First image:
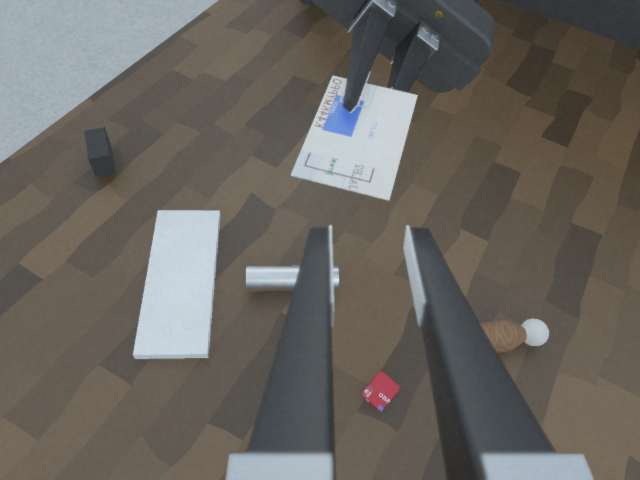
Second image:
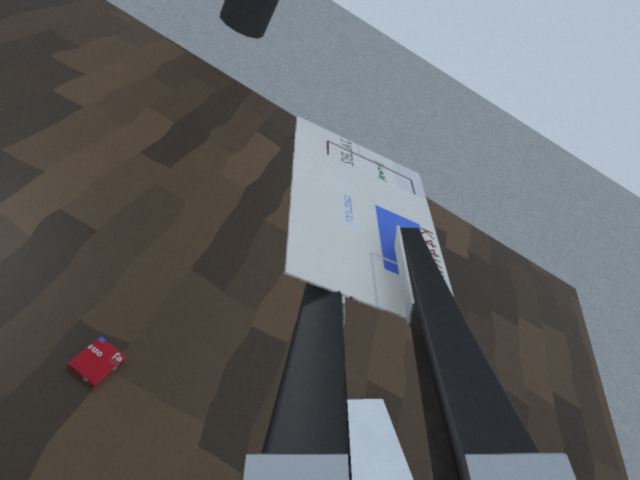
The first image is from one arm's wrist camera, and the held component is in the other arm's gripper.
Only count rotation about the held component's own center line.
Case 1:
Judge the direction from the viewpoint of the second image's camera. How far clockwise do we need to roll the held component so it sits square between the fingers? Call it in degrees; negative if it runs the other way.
-27
